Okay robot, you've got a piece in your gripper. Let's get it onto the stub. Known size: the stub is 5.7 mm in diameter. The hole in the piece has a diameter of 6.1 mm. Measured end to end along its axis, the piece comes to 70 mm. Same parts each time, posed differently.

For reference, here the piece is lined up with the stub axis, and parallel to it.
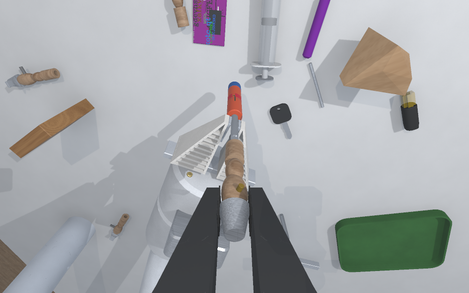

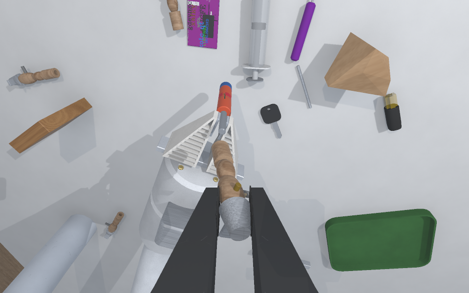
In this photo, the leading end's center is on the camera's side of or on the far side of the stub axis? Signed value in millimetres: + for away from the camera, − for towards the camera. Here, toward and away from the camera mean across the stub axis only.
-1.2
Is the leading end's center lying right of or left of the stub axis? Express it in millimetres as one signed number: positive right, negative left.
-0.2
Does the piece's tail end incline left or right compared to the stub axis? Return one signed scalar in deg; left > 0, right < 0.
-10
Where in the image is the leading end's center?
(220, 147)

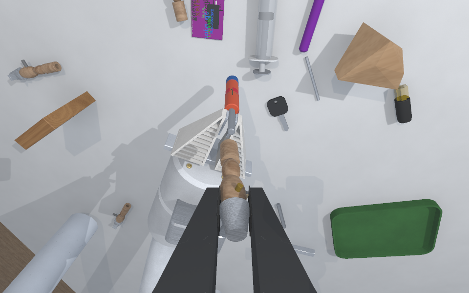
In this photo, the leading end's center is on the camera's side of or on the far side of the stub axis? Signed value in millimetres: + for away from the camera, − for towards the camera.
-1.5
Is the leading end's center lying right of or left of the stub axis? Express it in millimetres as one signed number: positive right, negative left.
-1.6
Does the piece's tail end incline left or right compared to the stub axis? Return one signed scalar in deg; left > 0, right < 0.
-4
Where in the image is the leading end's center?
(228, 146)

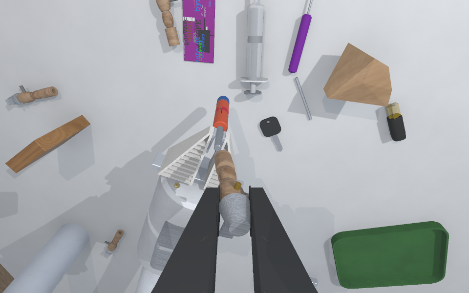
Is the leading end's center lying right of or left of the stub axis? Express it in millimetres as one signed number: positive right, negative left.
+4.2
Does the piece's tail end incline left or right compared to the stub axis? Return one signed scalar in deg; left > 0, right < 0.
-8
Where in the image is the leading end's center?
(222, 157)
